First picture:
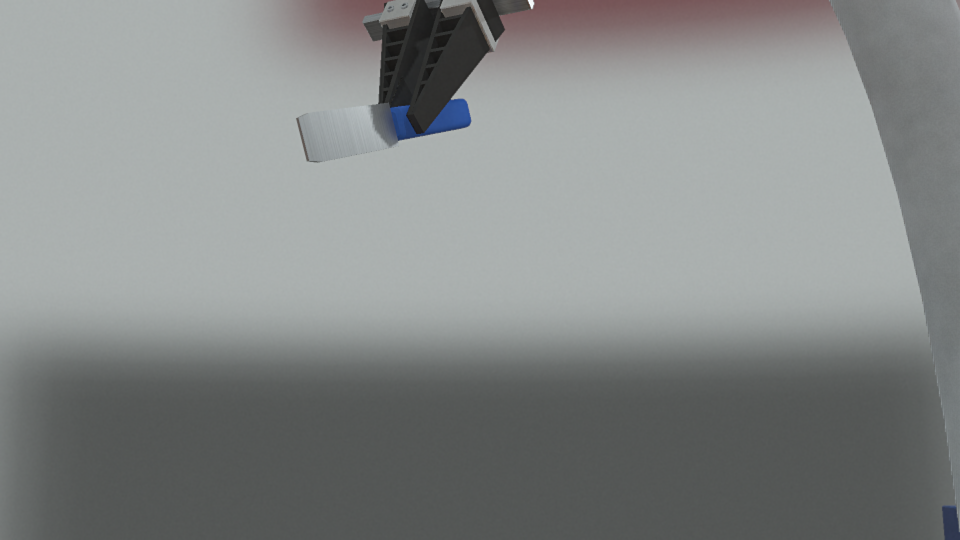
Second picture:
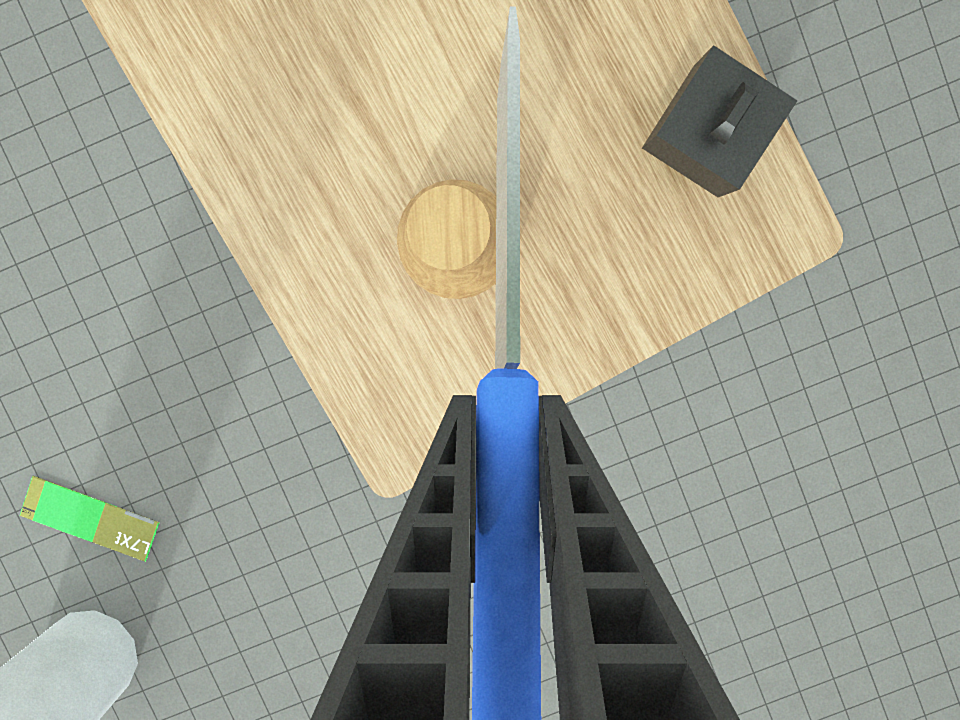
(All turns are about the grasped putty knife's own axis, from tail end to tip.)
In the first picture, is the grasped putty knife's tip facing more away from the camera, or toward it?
toward
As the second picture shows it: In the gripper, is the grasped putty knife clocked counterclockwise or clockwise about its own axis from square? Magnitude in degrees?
4° clockwise
